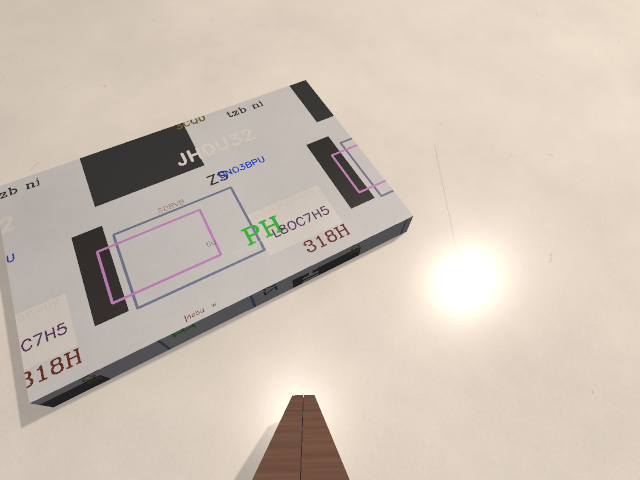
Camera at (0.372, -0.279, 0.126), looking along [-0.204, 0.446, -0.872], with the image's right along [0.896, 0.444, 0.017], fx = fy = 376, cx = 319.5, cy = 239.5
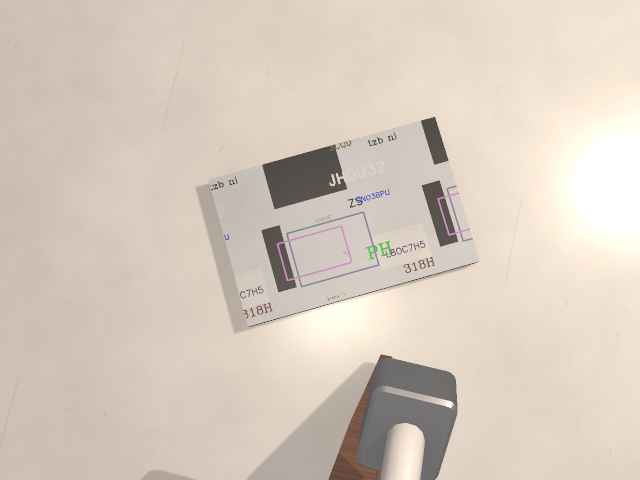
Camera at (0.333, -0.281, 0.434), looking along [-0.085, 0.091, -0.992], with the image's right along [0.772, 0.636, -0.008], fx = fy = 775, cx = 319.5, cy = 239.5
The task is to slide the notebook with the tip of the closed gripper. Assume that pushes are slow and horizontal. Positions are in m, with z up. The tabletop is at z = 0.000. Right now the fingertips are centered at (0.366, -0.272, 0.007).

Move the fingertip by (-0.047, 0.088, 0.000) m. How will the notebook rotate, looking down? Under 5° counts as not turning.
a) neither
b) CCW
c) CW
b

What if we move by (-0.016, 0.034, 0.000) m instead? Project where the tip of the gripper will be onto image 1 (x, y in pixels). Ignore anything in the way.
(308, 293)

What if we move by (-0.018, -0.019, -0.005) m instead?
(218, 451)

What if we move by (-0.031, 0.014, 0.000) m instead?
(238, 325)

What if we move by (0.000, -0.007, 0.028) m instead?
(286, 435)

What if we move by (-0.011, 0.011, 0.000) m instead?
(290, 362)

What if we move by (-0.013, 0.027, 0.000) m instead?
(305, 314)
